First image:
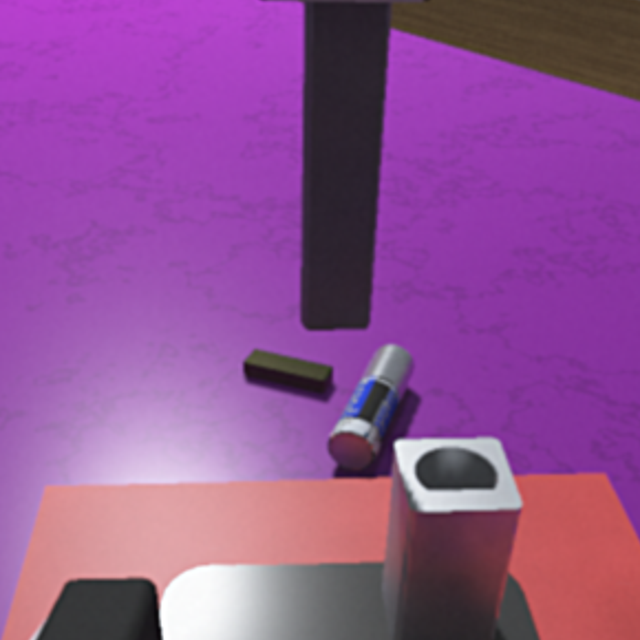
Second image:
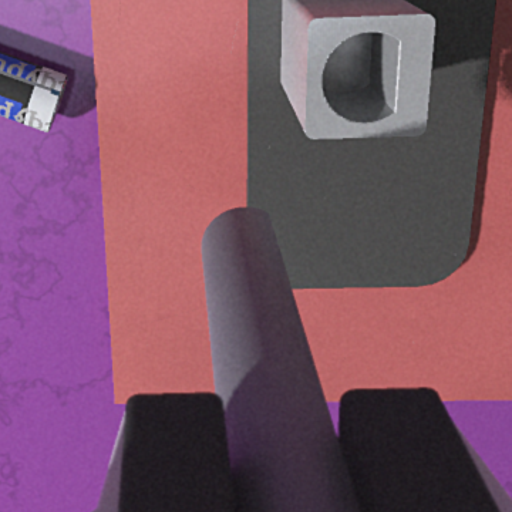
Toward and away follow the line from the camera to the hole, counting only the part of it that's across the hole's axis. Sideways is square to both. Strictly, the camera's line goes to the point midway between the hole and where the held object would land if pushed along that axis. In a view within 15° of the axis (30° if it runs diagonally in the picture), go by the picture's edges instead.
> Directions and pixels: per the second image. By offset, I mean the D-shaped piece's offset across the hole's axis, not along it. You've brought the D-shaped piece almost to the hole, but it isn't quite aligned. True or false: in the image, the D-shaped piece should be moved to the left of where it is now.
False
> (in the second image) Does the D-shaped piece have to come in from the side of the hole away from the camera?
Yes
